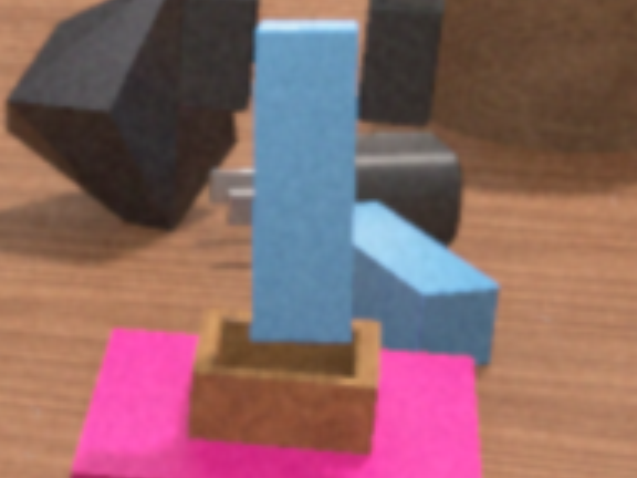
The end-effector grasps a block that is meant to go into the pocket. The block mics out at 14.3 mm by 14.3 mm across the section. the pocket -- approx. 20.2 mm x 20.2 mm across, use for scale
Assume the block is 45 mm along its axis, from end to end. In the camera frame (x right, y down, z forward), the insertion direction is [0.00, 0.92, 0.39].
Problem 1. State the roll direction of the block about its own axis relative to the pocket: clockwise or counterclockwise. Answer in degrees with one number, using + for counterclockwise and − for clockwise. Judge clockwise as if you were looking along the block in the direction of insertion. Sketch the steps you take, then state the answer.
Across its leading end, its midline runs from [253, 332] to [351, 334]
Matched to the pocket, that would run from [253, 332] to [351, 334]
So it's rolled about 0°
Answer: 0
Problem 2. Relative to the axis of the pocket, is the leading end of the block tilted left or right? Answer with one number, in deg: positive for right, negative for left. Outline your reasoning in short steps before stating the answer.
Leading end at [302, 333]
30 mm back along its center line: [305, 132]
If it were straight, that would be at [318, 139]
The difference has a component of 13.8 px left
At about 7.05 px/mm, that's 13.8 / 7.05 = 2.0 mm
Its top leans asin(2.0 / 30) = 4° that way, so its leading end points right
Answer: 4
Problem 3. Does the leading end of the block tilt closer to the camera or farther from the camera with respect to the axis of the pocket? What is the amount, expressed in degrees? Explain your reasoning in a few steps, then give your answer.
If it were straight, the block would be seen about 69° from end-on
It's seen about 79° from end-on
Its top leans 79 - 69 = 10° farther from the camera, so its leading end points closer to the camera
Answer: Closer, 10°
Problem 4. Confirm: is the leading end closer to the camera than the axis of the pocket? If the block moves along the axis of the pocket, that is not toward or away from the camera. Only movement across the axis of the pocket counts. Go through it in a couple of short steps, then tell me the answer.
Leading end at [302, 333], pocket at [288, 346]
Gap along the axis ≈ 3.8 mm
Pushed straight in, it lands at [299, 357]
Its miss has a component of 10.3 px closer to the camera
Scale that way ≈ 2.46 px/mm
Offset = 10.3 / 2.46 = 4.2 mm
Answer: Yes
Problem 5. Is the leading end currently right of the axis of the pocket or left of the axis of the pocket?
Right
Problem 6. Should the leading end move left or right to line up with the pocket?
Left
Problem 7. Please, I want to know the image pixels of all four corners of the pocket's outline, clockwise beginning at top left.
[224, 317], [357, 327], [355, 377], [216, 365]
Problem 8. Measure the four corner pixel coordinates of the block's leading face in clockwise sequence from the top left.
[255, 323], [351, 325], [350, 344], [251, 342]
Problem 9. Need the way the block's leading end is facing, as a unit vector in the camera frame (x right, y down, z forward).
[0.03, 0.98, 0.22]
